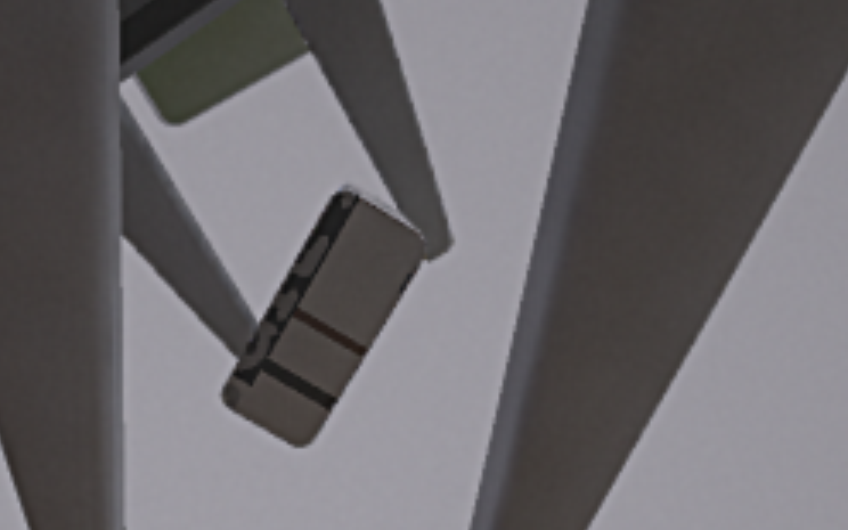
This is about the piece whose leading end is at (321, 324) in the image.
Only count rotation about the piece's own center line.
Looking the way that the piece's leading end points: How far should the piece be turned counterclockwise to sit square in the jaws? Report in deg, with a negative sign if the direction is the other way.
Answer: 29

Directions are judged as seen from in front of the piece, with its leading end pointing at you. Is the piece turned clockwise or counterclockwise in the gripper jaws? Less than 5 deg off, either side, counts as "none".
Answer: counterclockwise

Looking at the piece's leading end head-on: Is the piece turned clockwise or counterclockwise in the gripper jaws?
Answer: counterclockwise
